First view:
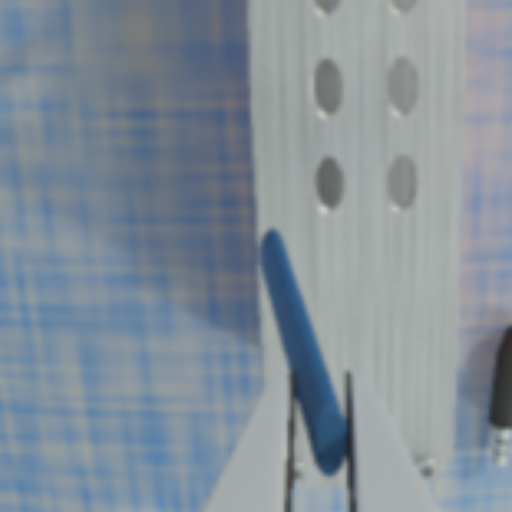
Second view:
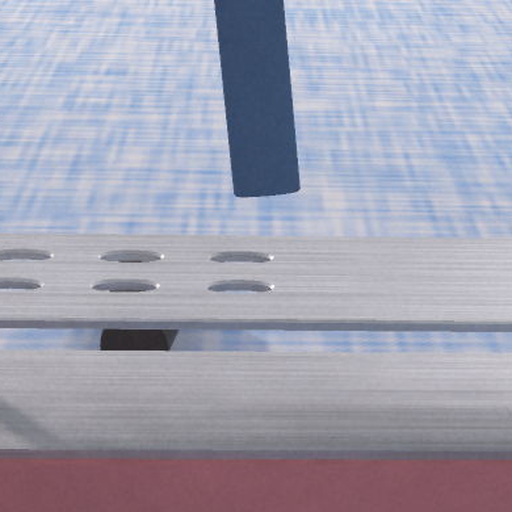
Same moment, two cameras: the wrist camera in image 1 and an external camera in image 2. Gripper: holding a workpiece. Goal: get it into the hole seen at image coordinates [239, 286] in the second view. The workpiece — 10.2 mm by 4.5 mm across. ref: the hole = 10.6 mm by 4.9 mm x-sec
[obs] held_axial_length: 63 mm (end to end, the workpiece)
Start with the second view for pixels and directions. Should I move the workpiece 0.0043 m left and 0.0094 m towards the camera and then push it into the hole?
Not yet. That move goes the wrong way. Swing the workpiece's back end 6° right and 9° towards the camera, pivoting on its leading end. Move the workpiece 0.0043 m left and 0.0094 m away from the camera. Then slide it straight in.
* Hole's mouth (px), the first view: [328, 184]
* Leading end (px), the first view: [272, 255]
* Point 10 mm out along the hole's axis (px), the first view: [328, 208]
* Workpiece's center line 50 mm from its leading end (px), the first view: [314, 393]
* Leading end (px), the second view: [267, 193]
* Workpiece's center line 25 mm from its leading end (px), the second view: [251, 26]
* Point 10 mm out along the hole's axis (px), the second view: [239, 228]
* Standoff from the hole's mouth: 0.0192 m
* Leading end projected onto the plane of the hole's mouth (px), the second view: [266, 309]
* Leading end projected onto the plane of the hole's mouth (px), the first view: [277, 206]
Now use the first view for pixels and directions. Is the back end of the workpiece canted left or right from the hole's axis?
Right
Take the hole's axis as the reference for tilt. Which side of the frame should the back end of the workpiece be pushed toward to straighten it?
Left
